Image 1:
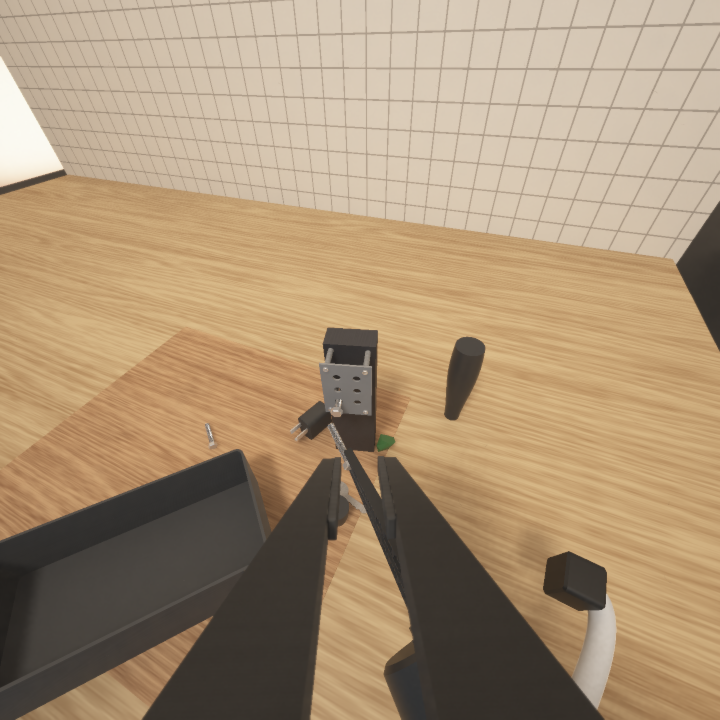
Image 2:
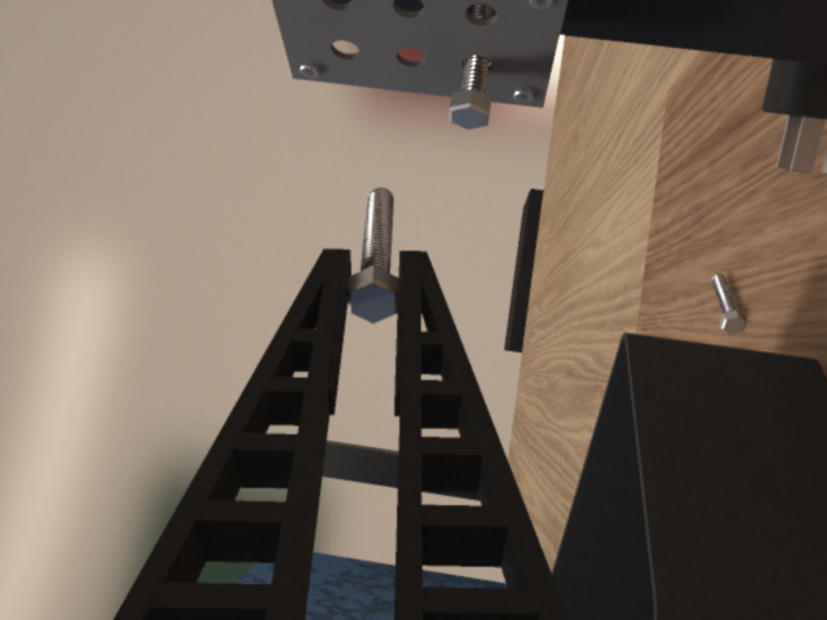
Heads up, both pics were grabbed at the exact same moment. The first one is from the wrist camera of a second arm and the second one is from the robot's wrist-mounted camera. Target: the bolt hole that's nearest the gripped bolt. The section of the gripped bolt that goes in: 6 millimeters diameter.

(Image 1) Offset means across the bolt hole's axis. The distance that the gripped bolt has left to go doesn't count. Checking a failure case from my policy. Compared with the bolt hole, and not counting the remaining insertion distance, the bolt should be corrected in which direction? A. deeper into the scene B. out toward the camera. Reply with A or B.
A
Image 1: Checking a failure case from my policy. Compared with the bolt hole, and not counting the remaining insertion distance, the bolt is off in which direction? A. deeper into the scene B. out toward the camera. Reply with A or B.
B
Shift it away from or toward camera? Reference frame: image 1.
Away
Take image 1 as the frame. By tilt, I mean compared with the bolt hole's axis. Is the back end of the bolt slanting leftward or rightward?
It slants rightward.
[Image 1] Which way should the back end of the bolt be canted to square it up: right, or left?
It should be canted left.
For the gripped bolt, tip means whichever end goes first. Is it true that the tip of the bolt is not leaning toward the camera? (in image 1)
No
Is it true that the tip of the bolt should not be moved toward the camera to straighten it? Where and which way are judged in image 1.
Yes
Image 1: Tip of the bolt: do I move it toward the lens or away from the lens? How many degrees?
Away from the lens, 2°
